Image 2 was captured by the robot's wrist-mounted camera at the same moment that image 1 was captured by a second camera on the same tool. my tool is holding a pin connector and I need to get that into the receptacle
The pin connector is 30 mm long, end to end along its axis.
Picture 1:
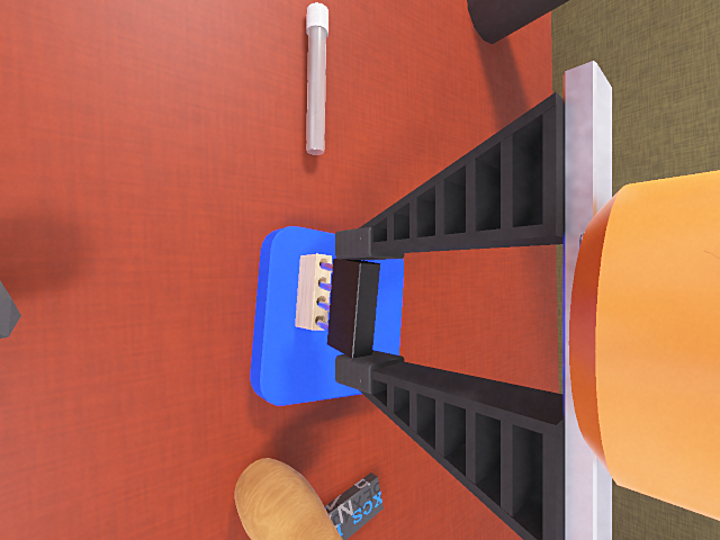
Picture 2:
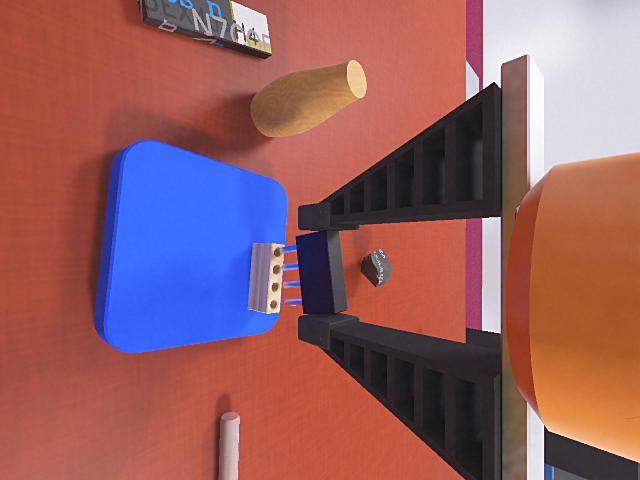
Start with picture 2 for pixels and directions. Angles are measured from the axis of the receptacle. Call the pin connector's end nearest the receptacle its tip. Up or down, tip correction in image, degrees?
Up 8.5°
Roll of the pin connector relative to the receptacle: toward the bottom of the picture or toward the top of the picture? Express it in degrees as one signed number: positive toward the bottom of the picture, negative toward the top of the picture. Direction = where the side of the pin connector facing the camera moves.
5.2
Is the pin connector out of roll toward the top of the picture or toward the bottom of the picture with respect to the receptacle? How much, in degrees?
5.2° down
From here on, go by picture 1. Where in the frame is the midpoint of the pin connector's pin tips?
(321, 295)
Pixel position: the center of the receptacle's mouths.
(322, 292)
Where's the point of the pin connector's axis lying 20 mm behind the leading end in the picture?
(349, 304)
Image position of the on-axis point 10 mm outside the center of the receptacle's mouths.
(335, 292)
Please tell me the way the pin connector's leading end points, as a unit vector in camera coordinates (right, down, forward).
[-0.59, -0.14, 0.79]
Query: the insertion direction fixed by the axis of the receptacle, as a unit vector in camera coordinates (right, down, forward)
[-0.61, 0.01, 0.79]
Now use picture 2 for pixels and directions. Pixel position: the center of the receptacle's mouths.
(276, 278)
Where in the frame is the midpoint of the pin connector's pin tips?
(284, 276)
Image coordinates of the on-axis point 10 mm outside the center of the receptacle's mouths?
(291, 280)
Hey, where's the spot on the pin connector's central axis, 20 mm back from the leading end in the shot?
(317, 272)
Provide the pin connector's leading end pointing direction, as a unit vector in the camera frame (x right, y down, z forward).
[-0.77, 0.14, 0.63]
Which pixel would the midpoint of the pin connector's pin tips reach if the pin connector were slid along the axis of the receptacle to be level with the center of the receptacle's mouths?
(279, 275)
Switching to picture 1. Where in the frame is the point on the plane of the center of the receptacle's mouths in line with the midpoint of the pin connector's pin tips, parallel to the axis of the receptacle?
(317, 294)
